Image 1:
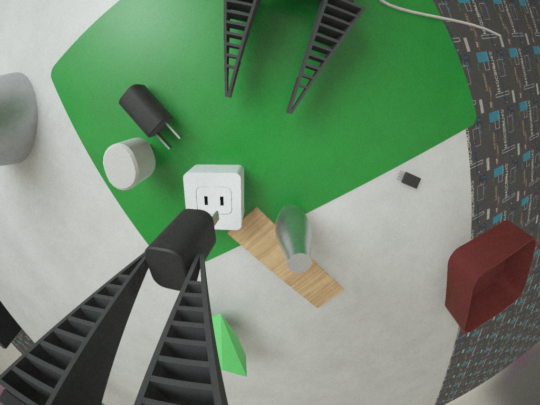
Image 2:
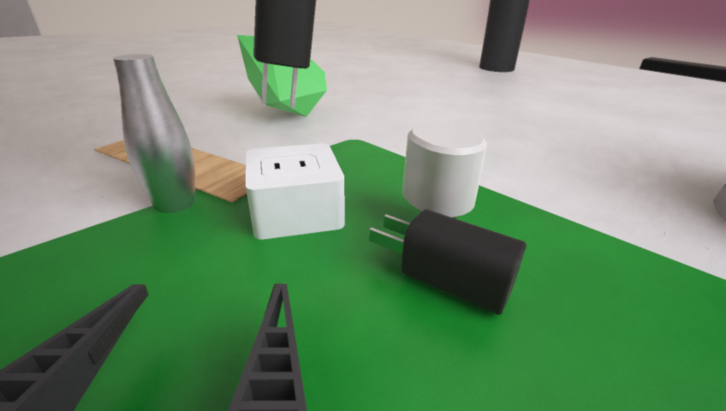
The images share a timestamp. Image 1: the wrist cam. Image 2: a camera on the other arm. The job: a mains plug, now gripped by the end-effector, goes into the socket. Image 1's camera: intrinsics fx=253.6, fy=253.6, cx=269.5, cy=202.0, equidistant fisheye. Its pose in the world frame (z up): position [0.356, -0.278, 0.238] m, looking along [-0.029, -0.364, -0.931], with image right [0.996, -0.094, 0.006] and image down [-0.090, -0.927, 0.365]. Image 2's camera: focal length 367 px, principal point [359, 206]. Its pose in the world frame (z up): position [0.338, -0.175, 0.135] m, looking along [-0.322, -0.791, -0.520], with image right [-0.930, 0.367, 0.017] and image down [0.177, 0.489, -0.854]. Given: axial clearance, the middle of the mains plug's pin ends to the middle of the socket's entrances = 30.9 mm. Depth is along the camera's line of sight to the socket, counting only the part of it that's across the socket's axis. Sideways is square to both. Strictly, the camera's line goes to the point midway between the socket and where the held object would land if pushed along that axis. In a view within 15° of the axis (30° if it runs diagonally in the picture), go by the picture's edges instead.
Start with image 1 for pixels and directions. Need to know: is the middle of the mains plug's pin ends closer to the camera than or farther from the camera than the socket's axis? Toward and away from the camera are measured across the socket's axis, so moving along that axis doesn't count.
Closer

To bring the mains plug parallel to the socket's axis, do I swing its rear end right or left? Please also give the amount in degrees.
Right, 6.2 deg

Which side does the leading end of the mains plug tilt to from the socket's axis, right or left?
Right

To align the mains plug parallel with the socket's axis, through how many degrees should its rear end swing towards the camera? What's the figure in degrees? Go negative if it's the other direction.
8.9

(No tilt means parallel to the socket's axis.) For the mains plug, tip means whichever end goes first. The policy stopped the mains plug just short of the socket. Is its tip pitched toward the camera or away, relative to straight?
Its tip is pitched toward the camera.
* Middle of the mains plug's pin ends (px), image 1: [209, 214]
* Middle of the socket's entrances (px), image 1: [213, 200]
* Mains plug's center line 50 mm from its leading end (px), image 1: [174, 259]
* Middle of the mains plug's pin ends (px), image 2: [278, 105]
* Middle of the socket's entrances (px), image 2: [289, 164]
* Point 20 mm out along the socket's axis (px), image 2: [286, 126]
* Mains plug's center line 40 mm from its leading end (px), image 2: [284, 6]
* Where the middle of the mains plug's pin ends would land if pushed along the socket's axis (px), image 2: [284, 167]
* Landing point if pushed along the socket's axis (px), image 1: [217, 197]
